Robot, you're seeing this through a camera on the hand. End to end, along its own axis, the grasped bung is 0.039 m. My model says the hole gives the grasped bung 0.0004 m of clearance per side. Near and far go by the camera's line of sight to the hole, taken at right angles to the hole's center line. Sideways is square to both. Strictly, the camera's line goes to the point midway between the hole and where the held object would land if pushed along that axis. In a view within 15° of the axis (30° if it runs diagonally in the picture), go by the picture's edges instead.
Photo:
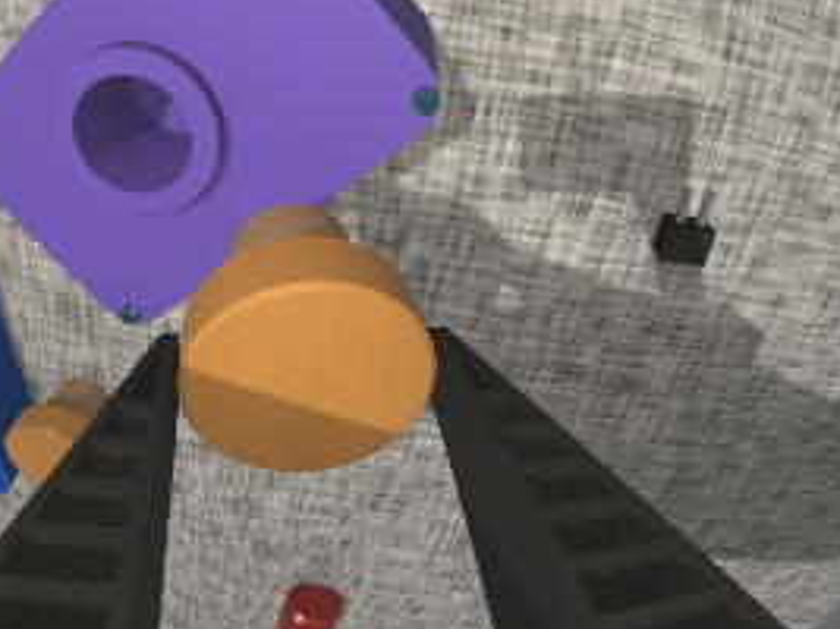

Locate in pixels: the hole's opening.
(130, 136)
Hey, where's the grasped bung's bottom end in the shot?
(290, 257)
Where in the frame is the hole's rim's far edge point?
(107, 183)
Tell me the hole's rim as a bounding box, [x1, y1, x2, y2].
[72, 74, 191, 193]
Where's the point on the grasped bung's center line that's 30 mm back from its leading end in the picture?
(304, 355)
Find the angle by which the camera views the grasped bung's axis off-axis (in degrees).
33°
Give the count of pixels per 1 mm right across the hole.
4.3
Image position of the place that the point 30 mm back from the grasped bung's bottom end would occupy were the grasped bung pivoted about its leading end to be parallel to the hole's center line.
(259, 354)
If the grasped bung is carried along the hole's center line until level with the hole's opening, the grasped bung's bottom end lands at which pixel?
(307, 206)
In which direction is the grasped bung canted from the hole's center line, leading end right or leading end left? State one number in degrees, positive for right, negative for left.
-12
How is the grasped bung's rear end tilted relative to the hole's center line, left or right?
Right
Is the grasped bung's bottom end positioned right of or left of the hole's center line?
Right
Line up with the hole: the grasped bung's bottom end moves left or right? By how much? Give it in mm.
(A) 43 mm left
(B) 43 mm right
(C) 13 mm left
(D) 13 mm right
A
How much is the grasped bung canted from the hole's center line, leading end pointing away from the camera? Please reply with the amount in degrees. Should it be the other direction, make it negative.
8
